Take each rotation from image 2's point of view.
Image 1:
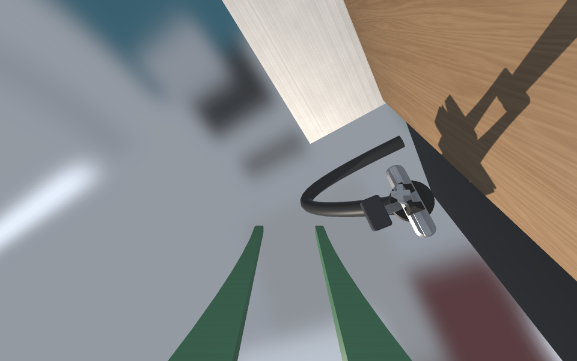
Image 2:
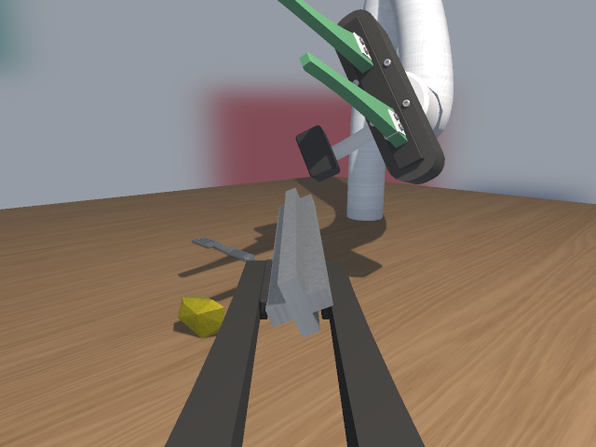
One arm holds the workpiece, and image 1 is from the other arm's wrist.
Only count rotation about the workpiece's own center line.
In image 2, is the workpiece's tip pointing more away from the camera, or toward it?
away

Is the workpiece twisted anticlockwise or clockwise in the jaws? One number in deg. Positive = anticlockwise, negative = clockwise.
22

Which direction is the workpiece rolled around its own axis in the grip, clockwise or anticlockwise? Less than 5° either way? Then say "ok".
anticlockwise
